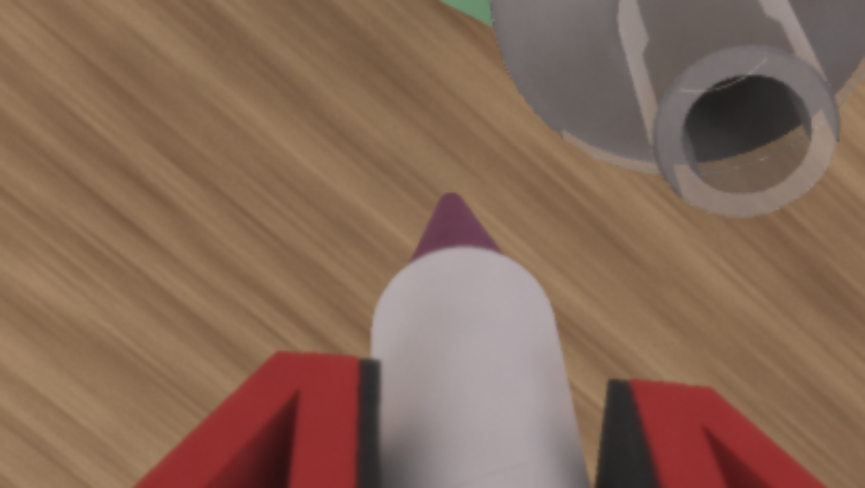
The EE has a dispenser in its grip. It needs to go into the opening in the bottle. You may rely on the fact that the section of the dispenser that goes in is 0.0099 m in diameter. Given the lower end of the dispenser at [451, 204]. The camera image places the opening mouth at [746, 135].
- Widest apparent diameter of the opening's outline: 132 px
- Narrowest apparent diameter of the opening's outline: 117 px
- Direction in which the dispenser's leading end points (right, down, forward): [0.01, -0.29, 0.96]
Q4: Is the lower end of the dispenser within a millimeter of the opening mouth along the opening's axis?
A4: No
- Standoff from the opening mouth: 16.6 mm
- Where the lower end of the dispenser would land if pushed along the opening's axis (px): [445, 118]
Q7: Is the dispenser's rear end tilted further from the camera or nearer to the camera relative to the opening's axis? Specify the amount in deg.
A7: Nearer, 8.5 degrees
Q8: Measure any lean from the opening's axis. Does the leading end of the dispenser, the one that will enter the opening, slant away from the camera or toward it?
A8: away
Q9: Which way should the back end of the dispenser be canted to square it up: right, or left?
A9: It should be canted left.
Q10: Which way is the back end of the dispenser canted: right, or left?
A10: It's canted right.
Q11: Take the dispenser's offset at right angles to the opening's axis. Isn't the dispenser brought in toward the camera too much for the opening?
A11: Yes
